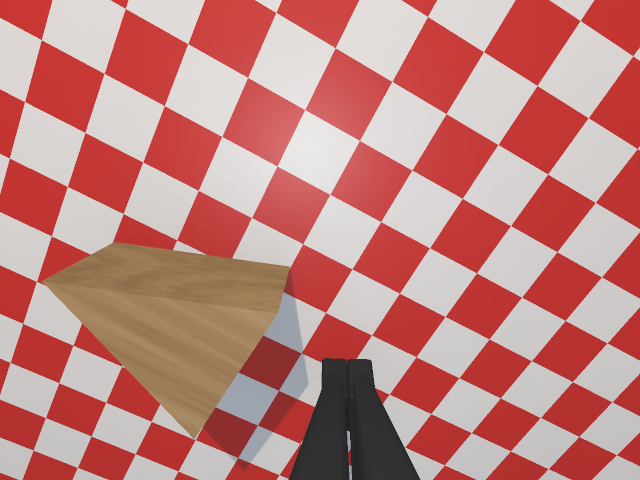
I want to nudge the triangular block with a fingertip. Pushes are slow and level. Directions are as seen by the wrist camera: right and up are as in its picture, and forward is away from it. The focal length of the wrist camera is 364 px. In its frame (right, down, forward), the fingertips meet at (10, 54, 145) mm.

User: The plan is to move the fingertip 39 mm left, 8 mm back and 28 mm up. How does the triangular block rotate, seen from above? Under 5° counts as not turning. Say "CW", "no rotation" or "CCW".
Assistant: CCW

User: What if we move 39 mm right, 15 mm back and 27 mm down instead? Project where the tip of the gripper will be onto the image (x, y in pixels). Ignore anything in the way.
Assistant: (459, 468)

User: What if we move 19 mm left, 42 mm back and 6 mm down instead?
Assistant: (287, 453)
